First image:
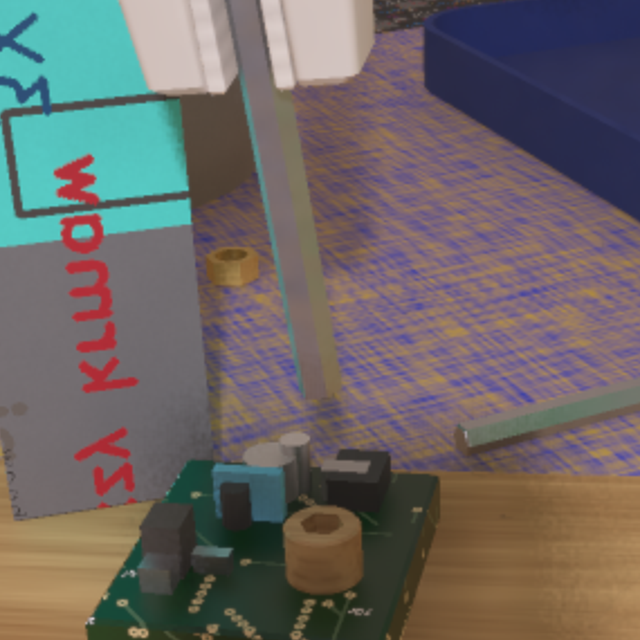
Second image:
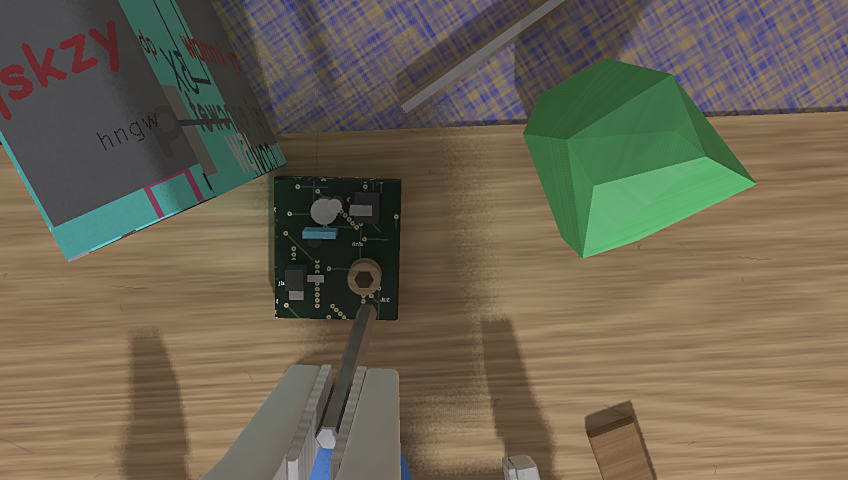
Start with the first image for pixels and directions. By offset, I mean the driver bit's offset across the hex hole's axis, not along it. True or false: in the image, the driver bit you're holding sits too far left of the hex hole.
False

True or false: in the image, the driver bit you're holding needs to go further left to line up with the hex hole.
True

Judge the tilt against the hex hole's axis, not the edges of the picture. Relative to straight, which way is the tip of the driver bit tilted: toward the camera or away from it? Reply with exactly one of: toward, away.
away

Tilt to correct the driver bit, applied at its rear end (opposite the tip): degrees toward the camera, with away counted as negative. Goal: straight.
-5.5°

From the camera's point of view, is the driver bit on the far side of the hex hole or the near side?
The near side

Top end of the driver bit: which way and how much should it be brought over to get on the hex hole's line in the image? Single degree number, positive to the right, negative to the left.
6.0°
